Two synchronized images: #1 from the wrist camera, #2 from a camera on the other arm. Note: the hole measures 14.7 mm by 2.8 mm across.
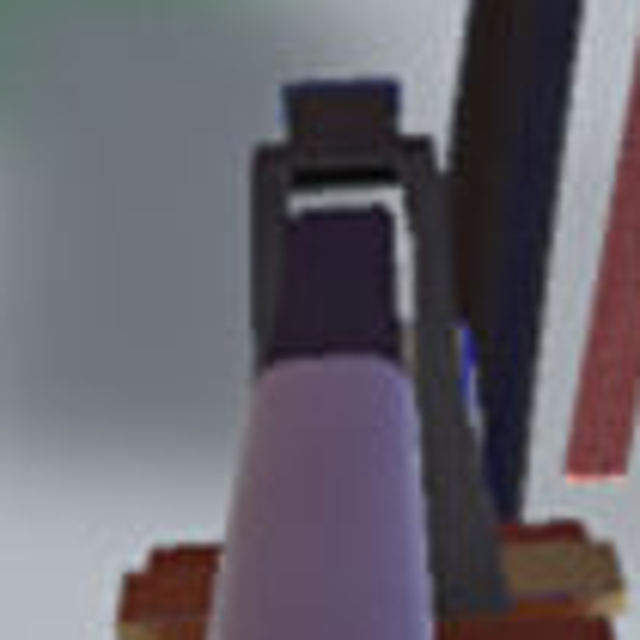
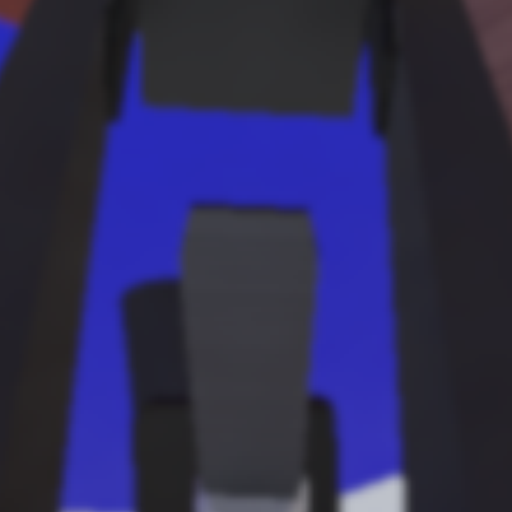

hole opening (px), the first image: [345, 174]
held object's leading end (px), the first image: [342, 207]
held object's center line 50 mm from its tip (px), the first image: [336, 340]
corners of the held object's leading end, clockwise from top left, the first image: [301, 207], [383, 201], [384, 207], [302, 213]
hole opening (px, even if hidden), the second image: [248, 92]
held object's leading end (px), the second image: [249, 208]
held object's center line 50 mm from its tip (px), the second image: [250, 434]
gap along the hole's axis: 16 mm
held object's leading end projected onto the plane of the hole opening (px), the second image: [255, 92]
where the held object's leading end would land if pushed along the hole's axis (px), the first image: [341, 174]
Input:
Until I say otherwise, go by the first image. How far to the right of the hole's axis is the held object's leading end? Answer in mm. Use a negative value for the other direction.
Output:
-1
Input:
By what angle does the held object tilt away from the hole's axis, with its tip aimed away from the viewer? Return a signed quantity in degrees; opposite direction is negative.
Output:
1
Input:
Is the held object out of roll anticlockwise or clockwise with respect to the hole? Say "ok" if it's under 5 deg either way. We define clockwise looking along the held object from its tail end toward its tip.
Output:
ok
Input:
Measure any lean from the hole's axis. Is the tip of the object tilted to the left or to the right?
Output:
The tip is tilted to the right.
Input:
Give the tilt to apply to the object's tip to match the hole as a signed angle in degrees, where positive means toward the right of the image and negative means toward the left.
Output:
-2°
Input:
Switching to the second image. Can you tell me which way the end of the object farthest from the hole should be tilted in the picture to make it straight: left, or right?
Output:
Left
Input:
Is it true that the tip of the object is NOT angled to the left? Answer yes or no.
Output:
no
